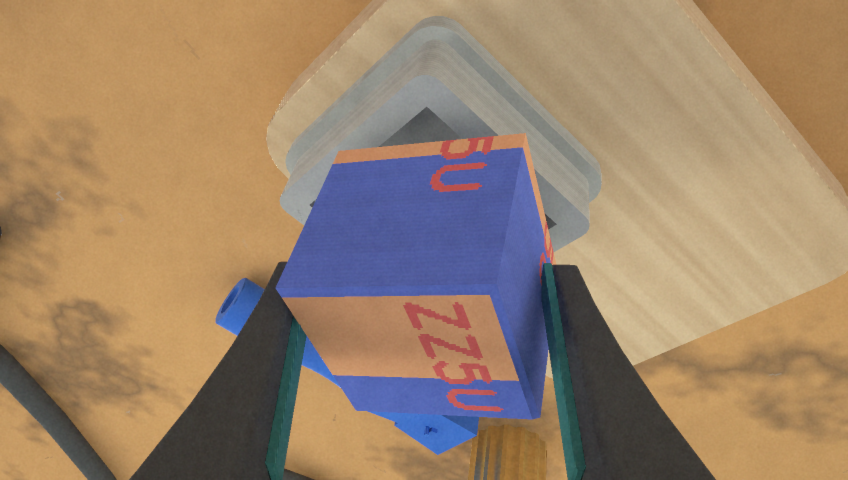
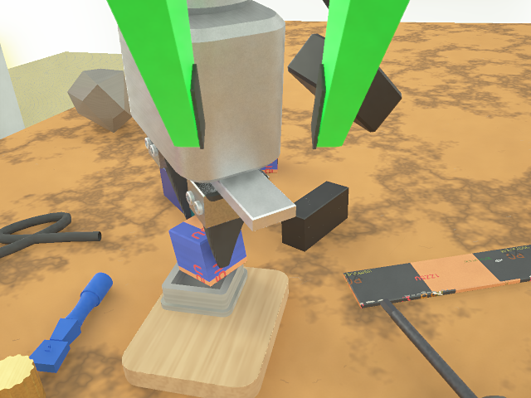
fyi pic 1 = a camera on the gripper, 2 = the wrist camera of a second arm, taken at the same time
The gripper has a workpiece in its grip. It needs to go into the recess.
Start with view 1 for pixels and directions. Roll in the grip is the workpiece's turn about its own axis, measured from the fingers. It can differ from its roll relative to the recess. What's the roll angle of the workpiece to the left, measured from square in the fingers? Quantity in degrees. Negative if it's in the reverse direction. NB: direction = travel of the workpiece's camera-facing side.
+17.0
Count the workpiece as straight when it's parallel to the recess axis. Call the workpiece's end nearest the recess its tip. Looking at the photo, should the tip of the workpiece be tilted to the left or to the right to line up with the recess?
To the left.
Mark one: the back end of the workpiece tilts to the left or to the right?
left
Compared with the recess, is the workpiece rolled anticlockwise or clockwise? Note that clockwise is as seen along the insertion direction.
Clockwise
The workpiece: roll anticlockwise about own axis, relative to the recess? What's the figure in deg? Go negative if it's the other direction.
-30.9
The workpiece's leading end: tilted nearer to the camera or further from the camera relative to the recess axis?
Nearer
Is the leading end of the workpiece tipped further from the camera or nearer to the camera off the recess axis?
Nearer
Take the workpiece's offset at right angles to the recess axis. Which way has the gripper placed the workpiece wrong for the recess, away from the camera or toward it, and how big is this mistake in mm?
Toward the camera, 5.0 mm.
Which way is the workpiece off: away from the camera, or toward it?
toward
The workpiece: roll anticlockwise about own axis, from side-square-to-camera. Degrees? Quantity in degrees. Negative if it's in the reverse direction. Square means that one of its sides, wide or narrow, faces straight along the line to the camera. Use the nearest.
+25.5
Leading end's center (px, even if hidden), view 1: (453, 209)
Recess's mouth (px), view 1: (430, 214)
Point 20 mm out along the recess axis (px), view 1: (408, 312)
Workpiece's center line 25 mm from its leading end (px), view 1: (414, 353)
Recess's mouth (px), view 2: (203, 270)
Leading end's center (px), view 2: (213, 266)
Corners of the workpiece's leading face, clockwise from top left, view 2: (181, 270), (215, 248), (245, 262), (210, 286)
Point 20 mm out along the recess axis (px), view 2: (199, 239)
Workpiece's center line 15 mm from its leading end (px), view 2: (207, 242)
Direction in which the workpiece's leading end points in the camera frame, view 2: [0.16, 0.87, 0.46]
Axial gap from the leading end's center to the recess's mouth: 3.6 mm
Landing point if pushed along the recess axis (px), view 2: (214, 271)
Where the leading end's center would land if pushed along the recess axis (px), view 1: (456, 194)
